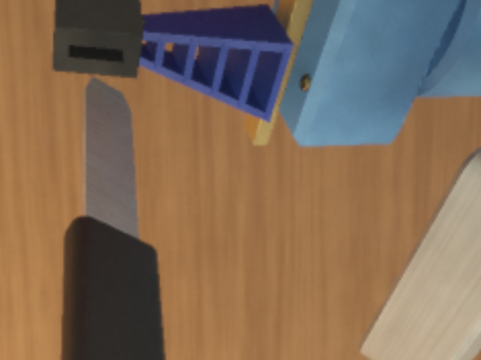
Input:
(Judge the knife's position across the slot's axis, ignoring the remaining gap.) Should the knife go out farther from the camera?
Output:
No
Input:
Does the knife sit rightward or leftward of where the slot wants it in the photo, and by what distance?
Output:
Rightward, 2.6 mm
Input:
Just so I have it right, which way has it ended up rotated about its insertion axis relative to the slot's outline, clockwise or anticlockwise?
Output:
Clockwise
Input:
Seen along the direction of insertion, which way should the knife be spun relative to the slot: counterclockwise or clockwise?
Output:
It should be spun counterclockwise.
